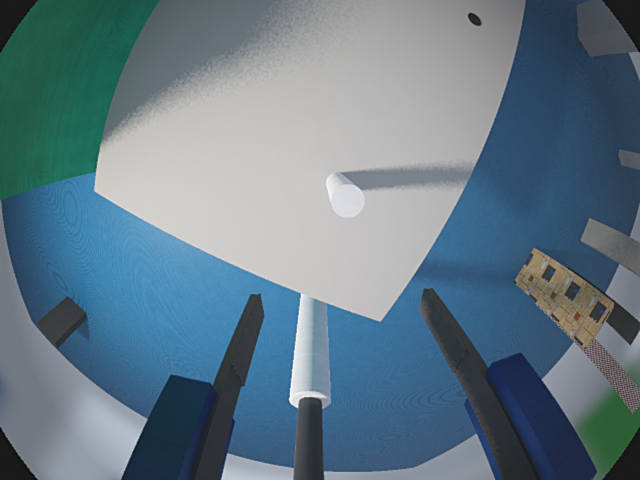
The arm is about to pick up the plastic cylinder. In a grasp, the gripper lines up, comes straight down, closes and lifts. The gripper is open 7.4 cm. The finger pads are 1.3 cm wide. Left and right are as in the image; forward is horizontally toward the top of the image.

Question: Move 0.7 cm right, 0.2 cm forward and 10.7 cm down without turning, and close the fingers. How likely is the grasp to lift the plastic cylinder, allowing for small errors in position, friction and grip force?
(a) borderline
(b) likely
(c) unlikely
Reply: c
